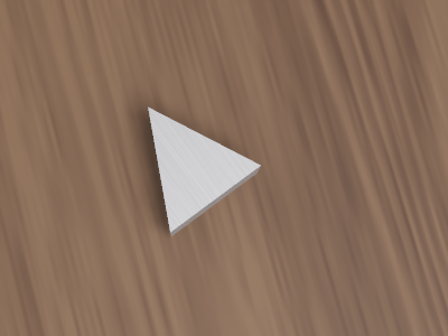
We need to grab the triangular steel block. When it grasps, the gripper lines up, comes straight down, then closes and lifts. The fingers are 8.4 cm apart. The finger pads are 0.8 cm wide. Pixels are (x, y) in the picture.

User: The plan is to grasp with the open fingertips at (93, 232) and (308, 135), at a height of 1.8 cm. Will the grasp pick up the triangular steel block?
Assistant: Yes.
